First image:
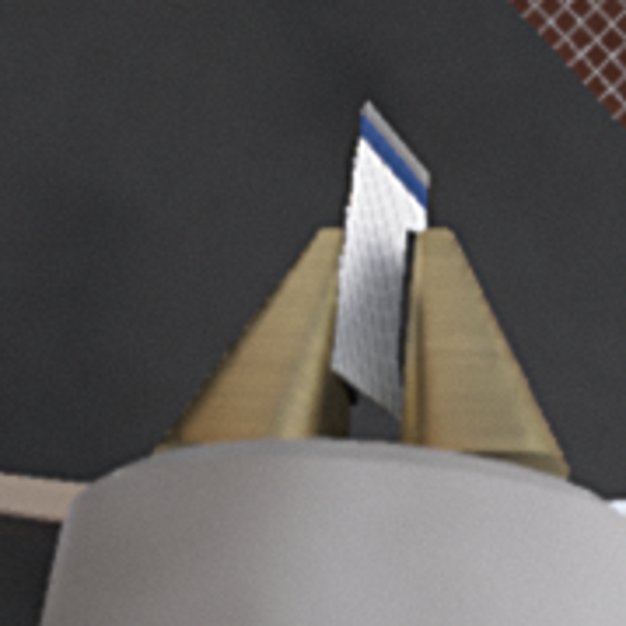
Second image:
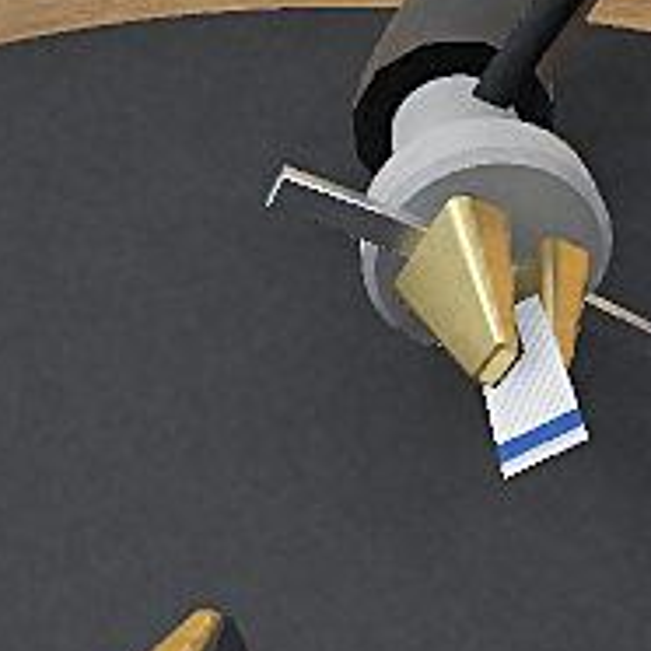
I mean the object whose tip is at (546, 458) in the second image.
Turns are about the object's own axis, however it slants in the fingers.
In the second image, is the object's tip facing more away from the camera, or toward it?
Toward
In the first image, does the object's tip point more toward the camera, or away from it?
Away
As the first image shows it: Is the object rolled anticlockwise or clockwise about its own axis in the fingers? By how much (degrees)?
Anticlockwise, 29.5°
